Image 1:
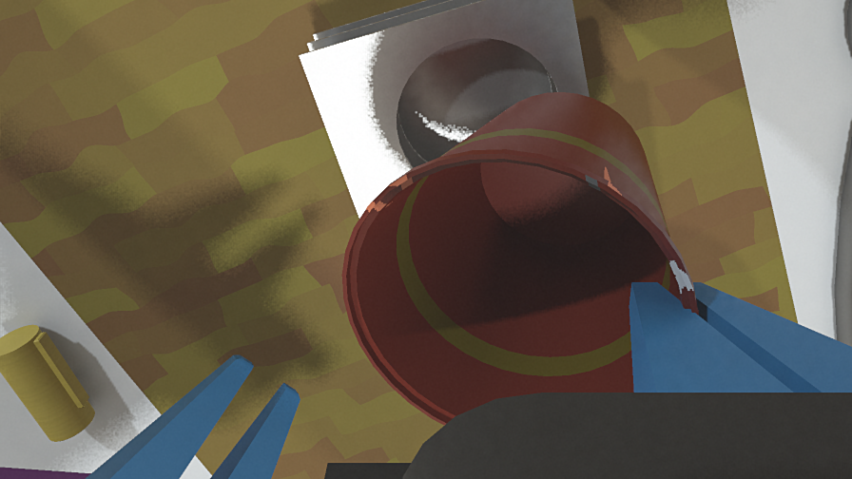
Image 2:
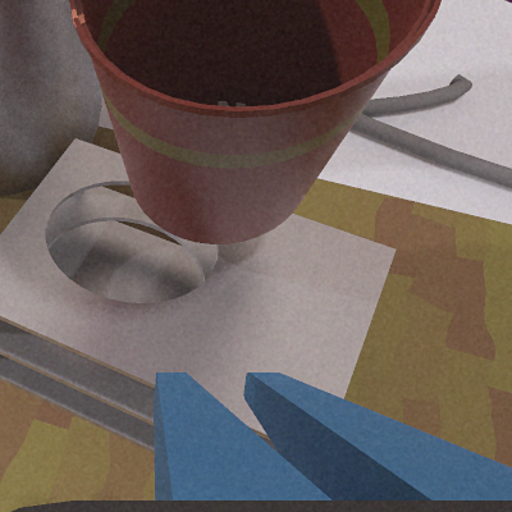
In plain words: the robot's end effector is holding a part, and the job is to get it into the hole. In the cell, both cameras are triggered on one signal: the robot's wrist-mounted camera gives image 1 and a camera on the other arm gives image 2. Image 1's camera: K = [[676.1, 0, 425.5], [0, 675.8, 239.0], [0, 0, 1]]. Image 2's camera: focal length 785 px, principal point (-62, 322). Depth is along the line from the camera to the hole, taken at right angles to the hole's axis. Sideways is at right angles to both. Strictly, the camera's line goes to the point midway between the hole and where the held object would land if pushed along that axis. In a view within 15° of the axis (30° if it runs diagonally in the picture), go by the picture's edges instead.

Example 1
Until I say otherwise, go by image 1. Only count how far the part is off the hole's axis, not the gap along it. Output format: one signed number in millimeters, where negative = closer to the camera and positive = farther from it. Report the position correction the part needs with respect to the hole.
-17.1

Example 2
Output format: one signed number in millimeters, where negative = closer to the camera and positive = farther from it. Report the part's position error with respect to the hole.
17.1

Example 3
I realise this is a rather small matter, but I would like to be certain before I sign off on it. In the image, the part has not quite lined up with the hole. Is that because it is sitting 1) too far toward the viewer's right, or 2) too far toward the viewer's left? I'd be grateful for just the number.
1

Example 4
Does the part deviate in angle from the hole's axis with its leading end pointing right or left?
Right

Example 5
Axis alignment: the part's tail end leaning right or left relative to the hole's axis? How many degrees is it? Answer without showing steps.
Left, 18°

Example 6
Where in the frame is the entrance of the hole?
(478, 122)

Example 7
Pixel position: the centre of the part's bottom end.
(559, 173)

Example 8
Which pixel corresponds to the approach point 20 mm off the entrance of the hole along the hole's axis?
(483, 144)

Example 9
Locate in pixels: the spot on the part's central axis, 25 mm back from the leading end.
(545, 212)

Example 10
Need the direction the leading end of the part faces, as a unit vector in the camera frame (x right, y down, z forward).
[0.31, -0.49, 0.82]

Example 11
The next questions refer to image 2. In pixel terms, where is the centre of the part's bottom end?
(217, 169)

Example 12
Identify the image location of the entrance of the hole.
(130, 237)

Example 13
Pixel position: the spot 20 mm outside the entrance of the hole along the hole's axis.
(142, 188)

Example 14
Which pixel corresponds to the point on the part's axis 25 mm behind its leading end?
(225, 115)

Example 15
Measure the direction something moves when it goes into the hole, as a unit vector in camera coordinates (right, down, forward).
[0.03, 0.62, 0.78]

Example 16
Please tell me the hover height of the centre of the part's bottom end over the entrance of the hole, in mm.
18.8 mm

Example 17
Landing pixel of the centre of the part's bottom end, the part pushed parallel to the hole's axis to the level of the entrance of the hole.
(201, 216)

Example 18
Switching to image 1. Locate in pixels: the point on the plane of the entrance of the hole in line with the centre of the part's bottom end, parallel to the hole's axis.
(548, 150)

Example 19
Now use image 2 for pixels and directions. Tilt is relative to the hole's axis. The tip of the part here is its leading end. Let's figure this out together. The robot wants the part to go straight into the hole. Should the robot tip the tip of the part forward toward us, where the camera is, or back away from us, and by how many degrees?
Forward toward us, 17 degrees.

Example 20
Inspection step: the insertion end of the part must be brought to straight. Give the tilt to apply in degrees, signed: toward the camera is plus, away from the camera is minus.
17°
